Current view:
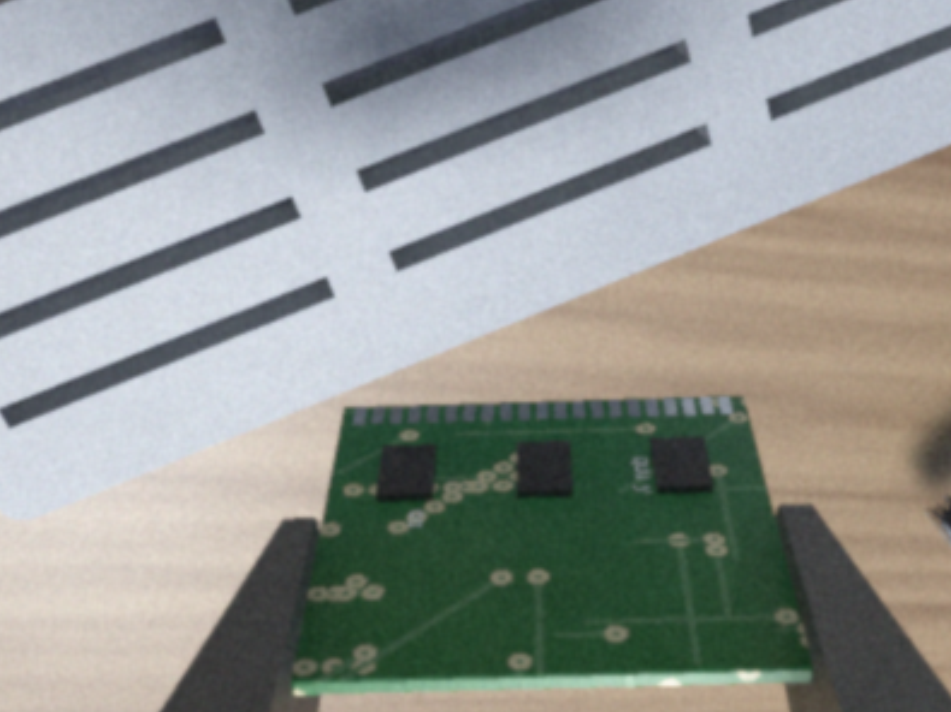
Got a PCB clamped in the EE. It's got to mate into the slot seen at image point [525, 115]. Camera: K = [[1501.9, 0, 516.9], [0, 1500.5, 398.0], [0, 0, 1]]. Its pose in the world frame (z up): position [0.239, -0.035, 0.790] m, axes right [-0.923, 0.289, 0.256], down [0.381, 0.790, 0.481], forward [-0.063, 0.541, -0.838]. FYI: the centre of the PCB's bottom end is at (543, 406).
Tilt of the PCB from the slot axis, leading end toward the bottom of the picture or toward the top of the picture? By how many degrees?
1° up

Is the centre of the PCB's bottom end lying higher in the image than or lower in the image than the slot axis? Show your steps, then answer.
Leading end at (543, 406), slot at (525, 115)
Gap along the axis ≈ 41.7 mm
Pushed straight in, it lands at (459, 255)
Its miss has a component of 133.4 px toward the bottom of the picture
Scale that way ≈ 7.1 px/mm
Offset = 133.4 / 7.1 = 18.8 mm
Final answer: lower

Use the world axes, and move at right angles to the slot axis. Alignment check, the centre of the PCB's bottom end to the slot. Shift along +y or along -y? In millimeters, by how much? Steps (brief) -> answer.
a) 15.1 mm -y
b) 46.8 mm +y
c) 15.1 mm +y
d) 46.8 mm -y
Move right ≈ 9.1 mm, along [-0.95, 0.30, 0.00]
Move toward the bottom of the picture ≈ -18.8 mm, along [0.30, 0.95, 0.00]
y: 9.1 × 0.3 + -18.8 × 0.95 = -15.1 mm
Final answer: a

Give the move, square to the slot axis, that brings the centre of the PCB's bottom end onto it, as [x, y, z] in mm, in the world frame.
[-14.3, -15.2, 0.0]

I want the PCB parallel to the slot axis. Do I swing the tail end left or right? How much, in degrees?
15° right

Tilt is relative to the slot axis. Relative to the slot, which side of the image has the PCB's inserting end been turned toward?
Right

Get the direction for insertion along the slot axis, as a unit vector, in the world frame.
[0.00, 0.00, -1.00]

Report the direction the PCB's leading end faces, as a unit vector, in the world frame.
[-0.25, 0.06, -0.97]

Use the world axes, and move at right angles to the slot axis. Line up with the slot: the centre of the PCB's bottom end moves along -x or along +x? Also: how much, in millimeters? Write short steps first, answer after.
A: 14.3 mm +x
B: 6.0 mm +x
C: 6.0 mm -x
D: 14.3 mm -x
Move right ≈ 9.1 mm, along [-0.95, 0.30, 0.00]
Move toward the bottom of the picture ≈ -18.8 mm, along [0.30, 0.95, 0.00]
x: 9.1 × -0.95 + -18.8 × 0.3 = -14.3 mm
Final answer: D

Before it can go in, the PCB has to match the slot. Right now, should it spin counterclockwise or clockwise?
counterclockwise

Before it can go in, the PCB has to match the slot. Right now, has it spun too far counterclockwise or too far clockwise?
clockwise

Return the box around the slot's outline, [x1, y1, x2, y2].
[355, 38, 691, 193]

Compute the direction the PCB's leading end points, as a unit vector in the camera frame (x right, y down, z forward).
[0.00, -0.51, 0.86]
